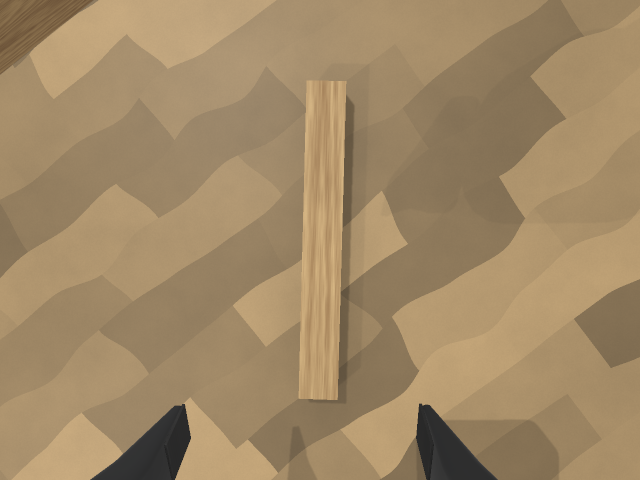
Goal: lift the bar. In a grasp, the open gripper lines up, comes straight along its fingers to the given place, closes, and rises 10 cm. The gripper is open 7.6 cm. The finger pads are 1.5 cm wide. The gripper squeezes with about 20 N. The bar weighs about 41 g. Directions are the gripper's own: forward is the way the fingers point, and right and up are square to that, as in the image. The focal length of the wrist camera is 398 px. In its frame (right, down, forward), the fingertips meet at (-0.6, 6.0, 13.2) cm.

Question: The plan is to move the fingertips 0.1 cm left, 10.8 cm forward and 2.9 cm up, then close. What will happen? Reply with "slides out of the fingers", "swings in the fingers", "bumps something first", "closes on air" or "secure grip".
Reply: secure grip
